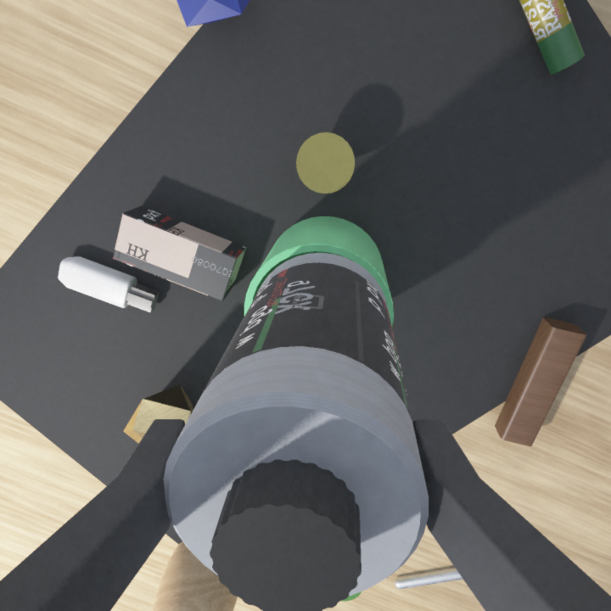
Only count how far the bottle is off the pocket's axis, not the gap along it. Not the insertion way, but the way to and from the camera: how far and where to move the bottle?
0.8 mm farther from the camera
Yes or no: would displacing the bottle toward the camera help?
No
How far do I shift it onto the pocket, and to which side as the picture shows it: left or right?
1.2 mm to the left
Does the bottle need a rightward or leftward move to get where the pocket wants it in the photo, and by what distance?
Leftward, 1.2 mm
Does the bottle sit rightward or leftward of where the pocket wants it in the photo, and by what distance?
Rightward, 1.2 mm
